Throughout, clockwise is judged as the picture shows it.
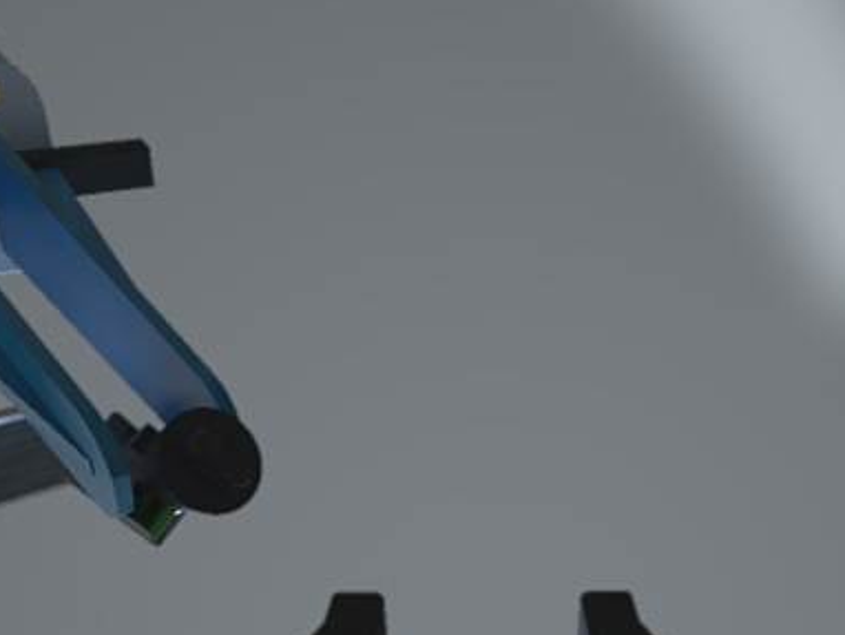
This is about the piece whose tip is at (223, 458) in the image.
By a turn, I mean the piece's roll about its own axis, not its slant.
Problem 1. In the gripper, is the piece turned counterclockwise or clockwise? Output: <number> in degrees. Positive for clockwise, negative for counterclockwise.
-32
